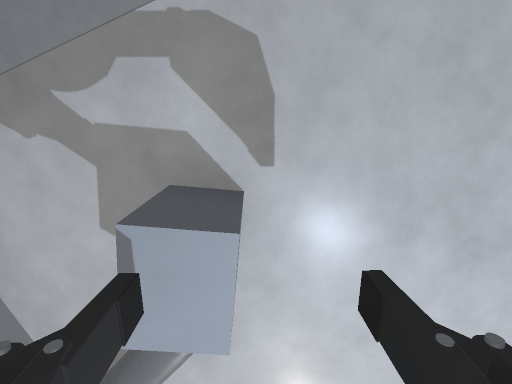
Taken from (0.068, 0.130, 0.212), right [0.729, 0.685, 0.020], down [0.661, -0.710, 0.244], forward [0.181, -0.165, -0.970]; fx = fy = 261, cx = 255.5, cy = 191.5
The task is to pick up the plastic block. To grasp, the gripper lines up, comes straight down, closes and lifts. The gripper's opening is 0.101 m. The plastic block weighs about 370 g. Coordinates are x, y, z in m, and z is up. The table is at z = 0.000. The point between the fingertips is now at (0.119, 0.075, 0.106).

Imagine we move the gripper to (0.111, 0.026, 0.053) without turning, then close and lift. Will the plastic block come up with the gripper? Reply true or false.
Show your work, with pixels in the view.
Open fingertips: (119, 284) and (267, 282)
Their height above the table: 0.053 m
Way in: clear.
The fingers overlap it by 0.037 m from their tips.
Width at the pads: 0.062 m
Once gripped, the pads press on it head-on.
Weight: about 370 g
Center of mass: (194, 254), 0.017 m horizontally from the middle of where it's gripped
The pads can hold that.
Answer: true
